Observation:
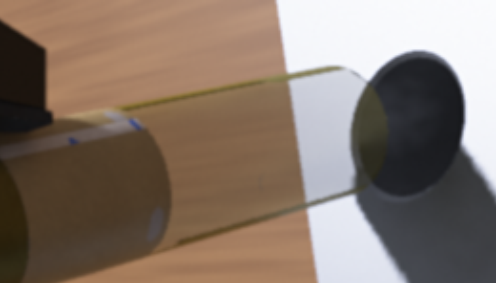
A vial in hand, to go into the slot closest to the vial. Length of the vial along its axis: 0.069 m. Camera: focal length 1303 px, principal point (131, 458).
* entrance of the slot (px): (405, 126)
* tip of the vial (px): (340, 130)
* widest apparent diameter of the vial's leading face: 119 px
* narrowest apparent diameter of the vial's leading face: 91 px
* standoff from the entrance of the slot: 6 mm
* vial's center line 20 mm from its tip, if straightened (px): (206, 102)
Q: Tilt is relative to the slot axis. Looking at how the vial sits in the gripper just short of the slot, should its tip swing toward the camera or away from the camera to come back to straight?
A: Its tip should swing 8° toward the camera.
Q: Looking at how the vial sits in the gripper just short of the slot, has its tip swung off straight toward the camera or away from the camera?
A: Its tip has swung 8° away from the camera.
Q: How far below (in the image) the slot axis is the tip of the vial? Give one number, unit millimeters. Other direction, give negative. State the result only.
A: 2
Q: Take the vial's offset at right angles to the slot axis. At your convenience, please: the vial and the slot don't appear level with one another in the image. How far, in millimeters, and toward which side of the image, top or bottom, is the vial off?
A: Toward the bottom, 2 mm
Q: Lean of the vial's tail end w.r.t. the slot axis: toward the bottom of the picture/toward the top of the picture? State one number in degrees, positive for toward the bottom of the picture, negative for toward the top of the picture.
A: 16
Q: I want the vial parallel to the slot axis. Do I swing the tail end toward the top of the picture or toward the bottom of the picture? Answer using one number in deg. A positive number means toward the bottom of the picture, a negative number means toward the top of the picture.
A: -16
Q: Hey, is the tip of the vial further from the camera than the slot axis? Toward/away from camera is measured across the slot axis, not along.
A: yes
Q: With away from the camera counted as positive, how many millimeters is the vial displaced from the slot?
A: 4 mm
